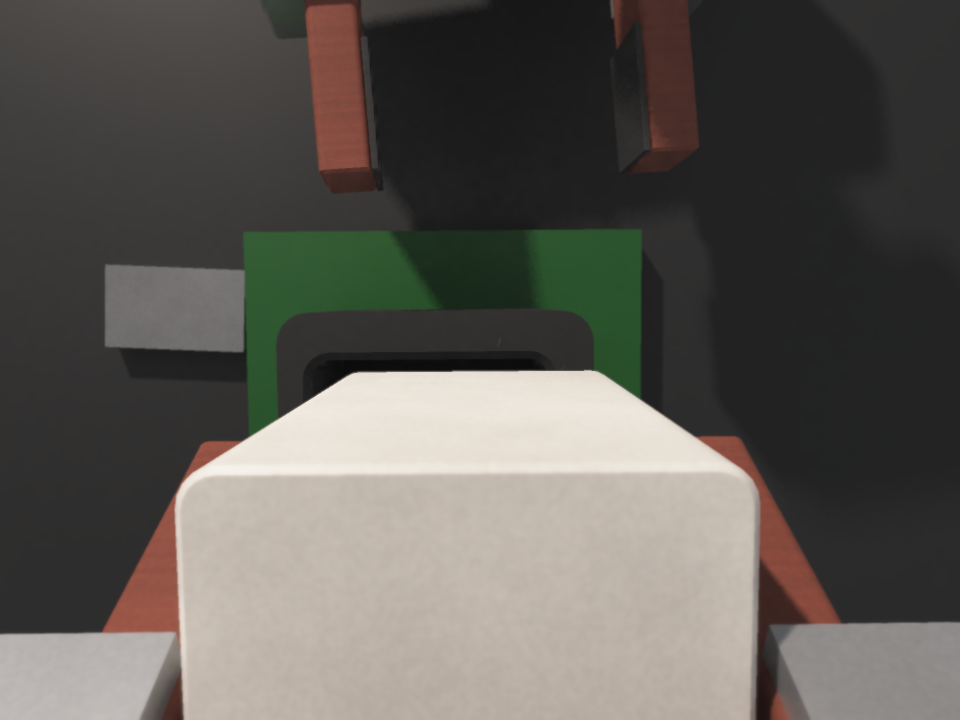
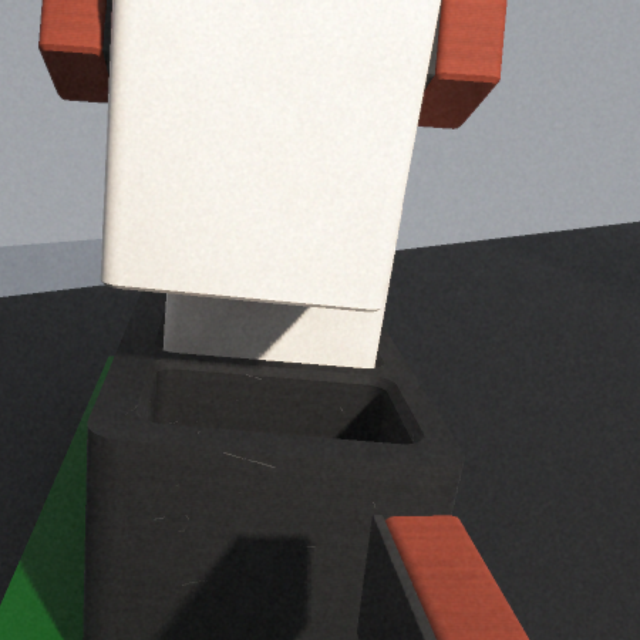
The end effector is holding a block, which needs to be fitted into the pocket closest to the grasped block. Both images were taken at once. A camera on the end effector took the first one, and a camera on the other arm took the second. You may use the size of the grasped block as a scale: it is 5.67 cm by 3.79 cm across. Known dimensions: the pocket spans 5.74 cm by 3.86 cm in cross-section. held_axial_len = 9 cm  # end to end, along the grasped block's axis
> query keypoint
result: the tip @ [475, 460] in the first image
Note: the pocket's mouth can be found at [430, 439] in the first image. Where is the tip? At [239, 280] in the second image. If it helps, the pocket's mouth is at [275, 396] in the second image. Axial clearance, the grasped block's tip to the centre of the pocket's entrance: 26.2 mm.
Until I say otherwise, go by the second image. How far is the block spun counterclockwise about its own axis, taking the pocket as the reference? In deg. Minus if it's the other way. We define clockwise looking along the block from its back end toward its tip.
0

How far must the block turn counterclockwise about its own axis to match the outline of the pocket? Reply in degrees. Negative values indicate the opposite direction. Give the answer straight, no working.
0

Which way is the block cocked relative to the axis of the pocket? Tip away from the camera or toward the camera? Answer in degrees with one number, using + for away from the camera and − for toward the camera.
-1

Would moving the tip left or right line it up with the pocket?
right

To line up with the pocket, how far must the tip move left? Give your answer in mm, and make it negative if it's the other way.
-11

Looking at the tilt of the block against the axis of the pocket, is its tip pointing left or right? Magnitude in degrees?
left, 1°

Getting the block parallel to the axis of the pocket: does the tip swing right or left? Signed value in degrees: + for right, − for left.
1
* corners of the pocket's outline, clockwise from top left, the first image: [310, 361], [548, 358], [548, 515], [314, 518]
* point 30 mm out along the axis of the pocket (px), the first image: [423, 464]
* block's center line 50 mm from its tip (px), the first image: [473, 533]
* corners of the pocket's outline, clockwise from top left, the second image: [158, 360], [385, 378], [418, 441], [143, 418]
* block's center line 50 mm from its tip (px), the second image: [269, 22]
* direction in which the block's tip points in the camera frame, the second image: [-0.08, 0.91, 0.40]
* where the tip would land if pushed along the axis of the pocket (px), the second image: [228, 392]
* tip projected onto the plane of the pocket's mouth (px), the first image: [475, 439]

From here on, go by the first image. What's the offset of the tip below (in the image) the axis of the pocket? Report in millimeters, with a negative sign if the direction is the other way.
0
